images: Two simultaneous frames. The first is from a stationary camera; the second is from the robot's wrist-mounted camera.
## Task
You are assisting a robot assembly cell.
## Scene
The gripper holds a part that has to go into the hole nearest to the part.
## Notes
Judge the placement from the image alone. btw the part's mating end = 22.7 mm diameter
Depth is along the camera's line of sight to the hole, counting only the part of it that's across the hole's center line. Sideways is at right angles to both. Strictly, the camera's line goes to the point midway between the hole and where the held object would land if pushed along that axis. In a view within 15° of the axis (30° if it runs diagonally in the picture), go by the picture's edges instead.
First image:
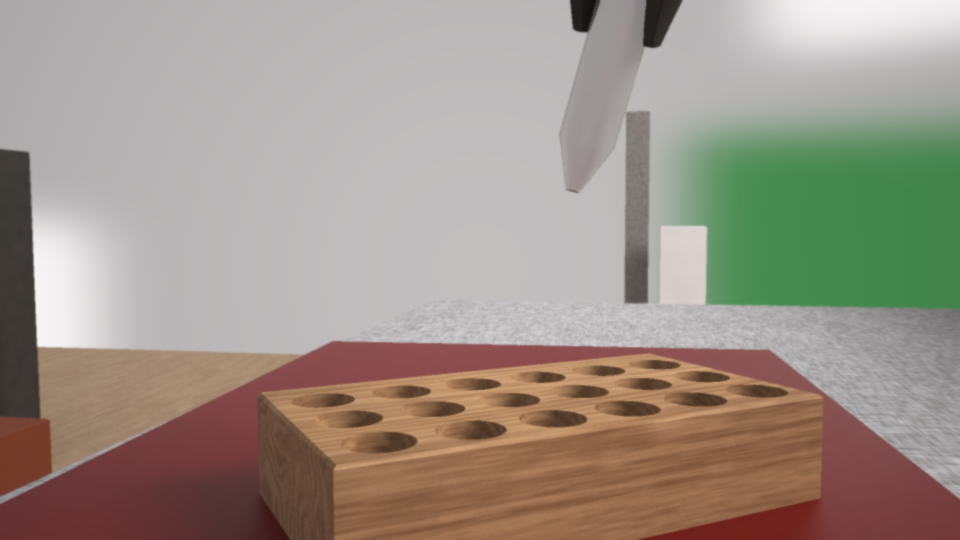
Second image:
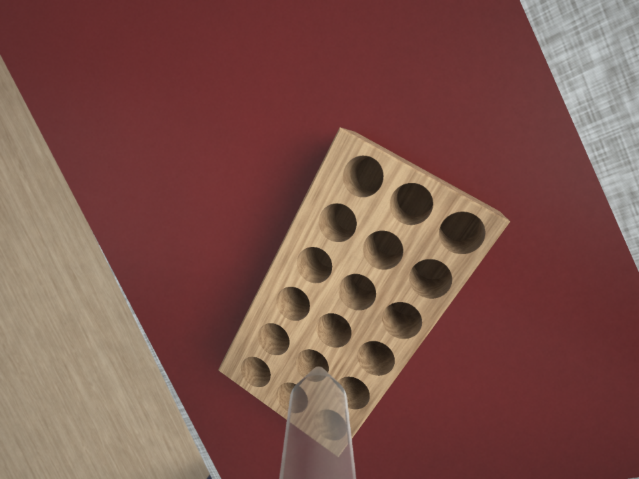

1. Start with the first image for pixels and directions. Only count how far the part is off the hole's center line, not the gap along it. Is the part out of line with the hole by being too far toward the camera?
Yes
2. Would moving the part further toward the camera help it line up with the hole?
No
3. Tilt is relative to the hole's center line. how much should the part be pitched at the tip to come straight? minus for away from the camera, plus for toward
+8°
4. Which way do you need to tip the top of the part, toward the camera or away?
away
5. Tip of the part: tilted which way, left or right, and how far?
16° to the left
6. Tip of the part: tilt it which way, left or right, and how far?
16° to the right
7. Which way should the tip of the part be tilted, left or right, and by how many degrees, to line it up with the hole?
Right, 16 degrees
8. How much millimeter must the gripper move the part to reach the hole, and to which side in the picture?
3 mm to the right
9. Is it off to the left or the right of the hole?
left
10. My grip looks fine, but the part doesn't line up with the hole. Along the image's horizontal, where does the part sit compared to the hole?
To the left of it.
